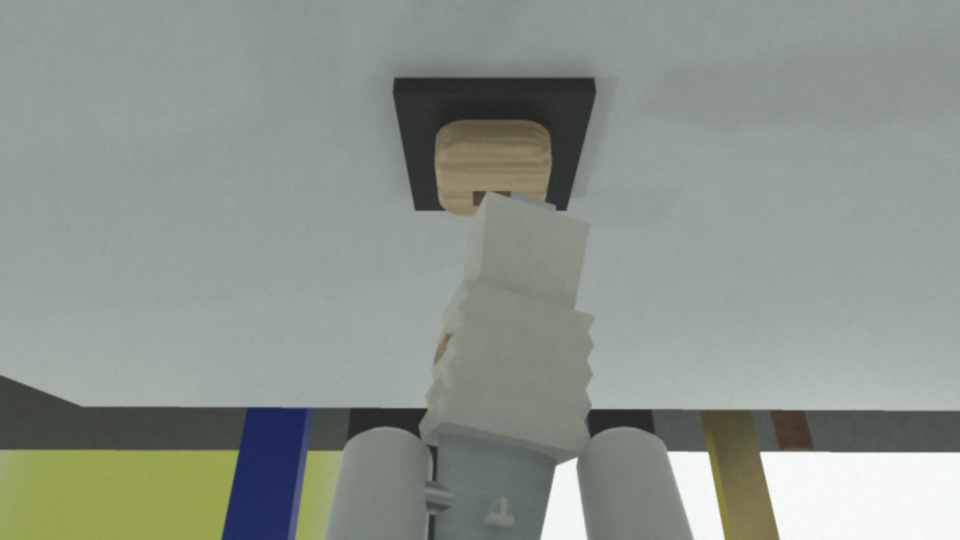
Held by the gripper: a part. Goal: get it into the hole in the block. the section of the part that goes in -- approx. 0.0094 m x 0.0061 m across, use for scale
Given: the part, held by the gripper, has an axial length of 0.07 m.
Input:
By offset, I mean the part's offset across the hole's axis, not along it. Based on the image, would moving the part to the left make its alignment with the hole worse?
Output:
No
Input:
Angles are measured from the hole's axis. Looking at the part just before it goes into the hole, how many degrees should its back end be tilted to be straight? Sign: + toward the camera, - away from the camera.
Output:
-5°
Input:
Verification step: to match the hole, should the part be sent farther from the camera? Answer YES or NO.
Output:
YES
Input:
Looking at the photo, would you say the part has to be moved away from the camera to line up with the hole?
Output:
Yes
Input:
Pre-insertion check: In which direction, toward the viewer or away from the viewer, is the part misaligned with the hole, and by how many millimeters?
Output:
Toward the viewer, 18 mm
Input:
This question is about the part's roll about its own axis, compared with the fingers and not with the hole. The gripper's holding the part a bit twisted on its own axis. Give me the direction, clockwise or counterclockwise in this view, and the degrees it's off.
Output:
Clockwise, 17°
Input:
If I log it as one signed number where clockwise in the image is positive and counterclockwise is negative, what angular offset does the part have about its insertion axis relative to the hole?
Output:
17°
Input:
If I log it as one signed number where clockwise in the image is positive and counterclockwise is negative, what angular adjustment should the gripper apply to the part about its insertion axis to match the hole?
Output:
-17°
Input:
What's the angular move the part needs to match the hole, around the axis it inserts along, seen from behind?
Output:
17 degrees counterclockwise
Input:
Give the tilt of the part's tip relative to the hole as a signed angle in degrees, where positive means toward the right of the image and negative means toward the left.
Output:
+8°
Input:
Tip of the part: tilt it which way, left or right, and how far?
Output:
8° to the left
